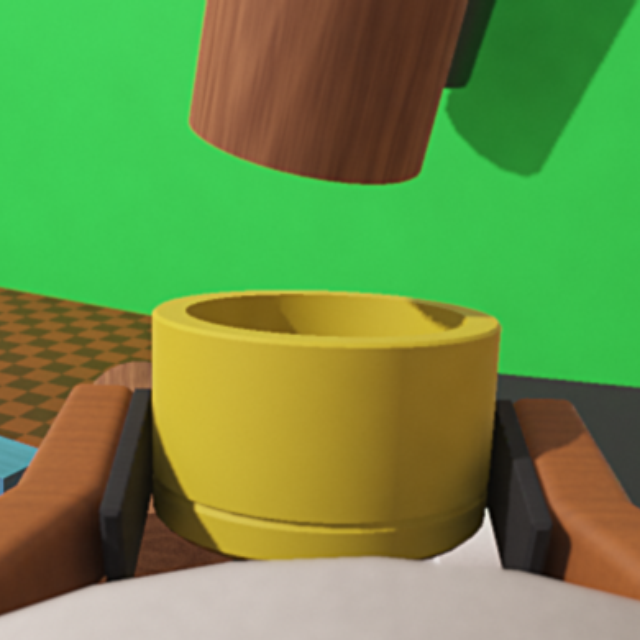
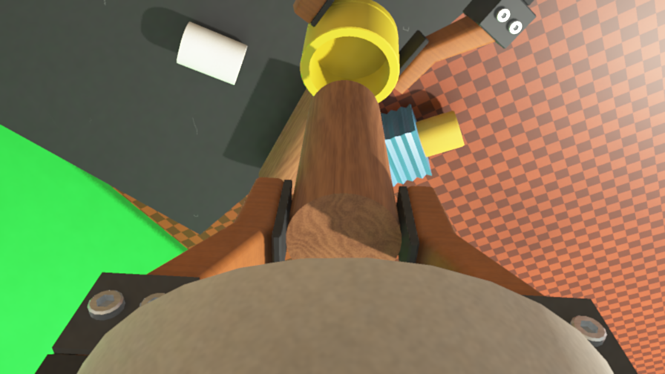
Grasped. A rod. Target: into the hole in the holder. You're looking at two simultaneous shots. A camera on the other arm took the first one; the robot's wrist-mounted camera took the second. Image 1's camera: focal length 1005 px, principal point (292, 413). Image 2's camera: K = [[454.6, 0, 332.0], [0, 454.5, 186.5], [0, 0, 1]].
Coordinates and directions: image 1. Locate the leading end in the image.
(306, 141)
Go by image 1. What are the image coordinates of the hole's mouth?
(326, 312)
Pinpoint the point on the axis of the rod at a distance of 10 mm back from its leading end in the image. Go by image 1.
(324, 53)
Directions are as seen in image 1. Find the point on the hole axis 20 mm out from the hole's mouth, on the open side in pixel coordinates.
(333, 132)
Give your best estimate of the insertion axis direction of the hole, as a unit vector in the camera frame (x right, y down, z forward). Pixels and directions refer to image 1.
[-0.03, 0.97, 0.24]
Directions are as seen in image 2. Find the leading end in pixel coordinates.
(344, 114)
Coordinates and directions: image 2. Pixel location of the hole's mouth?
(349, 72)
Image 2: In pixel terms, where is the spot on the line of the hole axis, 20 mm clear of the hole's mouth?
(346, 104)
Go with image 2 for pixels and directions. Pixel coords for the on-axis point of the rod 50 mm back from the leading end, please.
(343, 181)
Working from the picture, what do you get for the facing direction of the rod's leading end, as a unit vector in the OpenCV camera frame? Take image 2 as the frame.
[0.02, -0.52, 0.85]
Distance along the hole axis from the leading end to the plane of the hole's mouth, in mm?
19.0 mm
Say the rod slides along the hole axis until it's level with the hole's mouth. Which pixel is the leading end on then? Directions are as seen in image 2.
(346, 84)
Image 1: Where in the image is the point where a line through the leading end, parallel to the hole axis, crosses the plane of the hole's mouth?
(300, 305)
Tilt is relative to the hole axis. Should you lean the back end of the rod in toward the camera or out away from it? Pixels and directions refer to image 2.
away
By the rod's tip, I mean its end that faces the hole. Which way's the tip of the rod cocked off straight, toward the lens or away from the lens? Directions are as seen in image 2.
Away
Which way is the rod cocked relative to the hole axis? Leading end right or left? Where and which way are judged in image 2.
Left
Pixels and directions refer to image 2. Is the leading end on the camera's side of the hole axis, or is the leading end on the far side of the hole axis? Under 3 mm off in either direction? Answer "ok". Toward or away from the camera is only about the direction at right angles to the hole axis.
Far side
